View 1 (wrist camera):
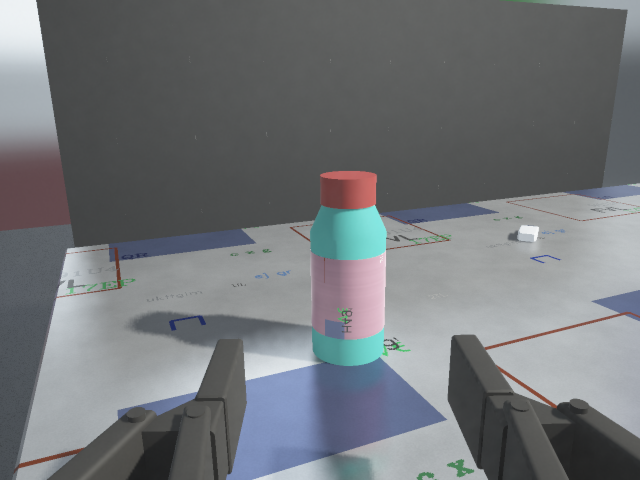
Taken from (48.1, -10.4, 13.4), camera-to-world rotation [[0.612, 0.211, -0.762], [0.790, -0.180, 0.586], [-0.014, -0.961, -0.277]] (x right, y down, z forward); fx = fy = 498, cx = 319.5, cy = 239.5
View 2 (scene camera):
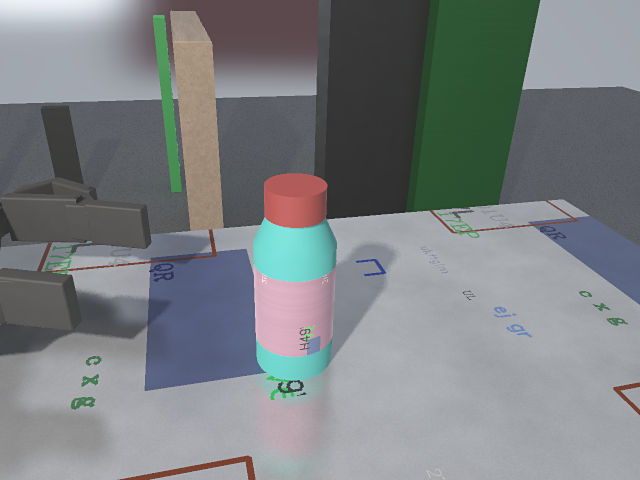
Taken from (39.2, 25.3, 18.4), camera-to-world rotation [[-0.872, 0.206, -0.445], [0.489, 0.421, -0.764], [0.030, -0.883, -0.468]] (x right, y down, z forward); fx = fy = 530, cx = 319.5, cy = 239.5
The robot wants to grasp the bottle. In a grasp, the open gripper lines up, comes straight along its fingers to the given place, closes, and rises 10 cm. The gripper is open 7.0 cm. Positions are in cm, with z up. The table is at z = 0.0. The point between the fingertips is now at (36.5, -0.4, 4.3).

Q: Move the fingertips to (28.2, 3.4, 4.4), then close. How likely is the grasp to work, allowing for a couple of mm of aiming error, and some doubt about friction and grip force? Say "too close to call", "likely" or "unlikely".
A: unlikely
